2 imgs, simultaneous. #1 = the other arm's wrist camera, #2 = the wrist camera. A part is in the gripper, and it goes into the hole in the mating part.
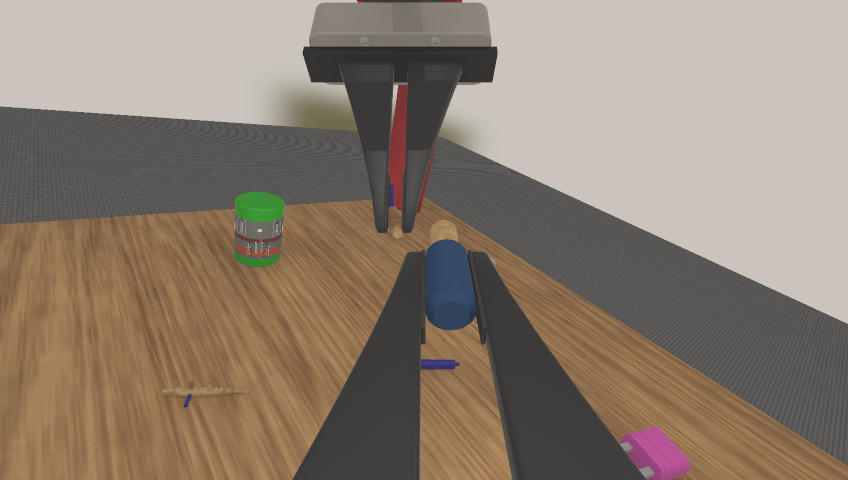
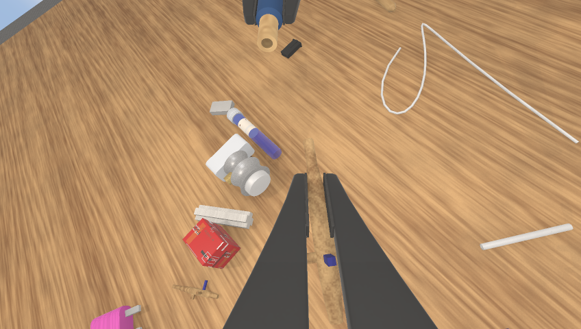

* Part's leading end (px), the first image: [398, 234]
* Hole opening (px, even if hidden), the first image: [443, 231]
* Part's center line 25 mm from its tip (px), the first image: [393, 219]
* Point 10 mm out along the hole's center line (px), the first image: [442, 215]
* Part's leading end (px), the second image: [308, 139]
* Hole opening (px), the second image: [267, 43]
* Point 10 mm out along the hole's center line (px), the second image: [265, 63]
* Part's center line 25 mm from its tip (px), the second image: [319, 210]
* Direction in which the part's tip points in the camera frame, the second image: [-0.13, -0.96, 0.25]
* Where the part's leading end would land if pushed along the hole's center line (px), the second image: [307, 79]
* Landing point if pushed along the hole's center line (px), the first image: [392, 282]

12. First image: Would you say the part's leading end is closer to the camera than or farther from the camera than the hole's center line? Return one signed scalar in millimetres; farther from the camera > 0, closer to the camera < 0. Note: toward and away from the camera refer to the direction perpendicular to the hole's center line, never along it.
+16.9

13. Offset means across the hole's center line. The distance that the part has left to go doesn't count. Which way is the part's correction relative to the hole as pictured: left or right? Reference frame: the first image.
Right

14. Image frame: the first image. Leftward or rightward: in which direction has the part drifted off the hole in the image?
Leftward

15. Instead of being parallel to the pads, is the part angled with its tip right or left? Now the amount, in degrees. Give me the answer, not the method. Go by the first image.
8° right

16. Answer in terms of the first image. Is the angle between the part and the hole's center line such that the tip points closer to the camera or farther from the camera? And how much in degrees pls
15° closer

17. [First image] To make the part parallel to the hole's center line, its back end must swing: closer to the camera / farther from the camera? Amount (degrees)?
15° closer

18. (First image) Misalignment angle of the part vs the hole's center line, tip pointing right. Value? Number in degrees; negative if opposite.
+8

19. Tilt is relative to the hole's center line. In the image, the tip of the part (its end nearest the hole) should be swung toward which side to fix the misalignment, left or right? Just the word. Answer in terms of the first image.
left

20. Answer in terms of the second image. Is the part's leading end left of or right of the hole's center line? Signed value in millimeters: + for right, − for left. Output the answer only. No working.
+15.5

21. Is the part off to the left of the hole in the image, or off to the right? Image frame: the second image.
It's off to the right.
